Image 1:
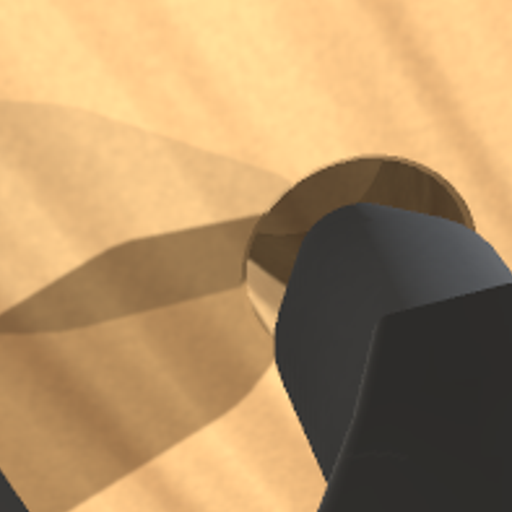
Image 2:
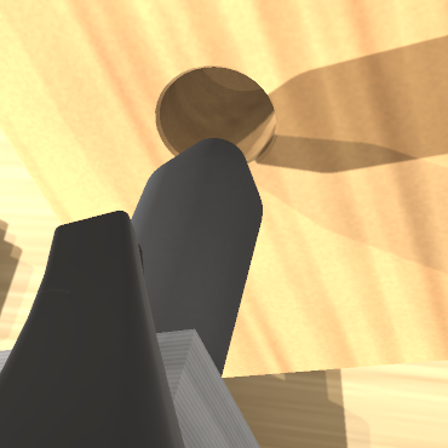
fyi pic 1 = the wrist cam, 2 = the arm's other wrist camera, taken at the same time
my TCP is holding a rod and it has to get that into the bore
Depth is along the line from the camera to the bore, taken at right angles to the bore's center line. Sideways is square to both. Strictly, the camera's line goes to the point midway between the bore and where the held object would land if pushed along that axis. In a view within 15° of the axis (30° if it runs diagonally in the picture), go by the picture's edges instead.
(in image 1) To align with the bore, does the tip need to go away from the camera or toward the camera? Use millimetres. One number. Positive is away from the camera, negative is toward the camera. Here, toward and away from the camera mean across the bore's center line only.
4
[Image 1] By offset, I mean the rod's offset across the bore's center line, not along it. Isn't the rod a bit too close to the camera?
Yes
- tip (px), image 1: [357, 260]
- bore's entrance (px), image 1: [361, 269]
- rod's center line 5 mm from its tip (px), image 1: [378, 297]
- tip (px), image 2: [216, 163]
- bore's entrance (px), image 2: [215, 122]
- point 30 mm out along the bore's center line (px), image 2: [160, 277]
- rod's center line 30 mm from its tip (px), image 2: [160, 328]
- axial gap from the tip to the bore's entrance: 4 mm
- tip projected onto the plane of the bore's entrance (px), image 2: [222, 144]
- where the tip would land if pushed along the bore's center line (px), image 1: [339, 230]
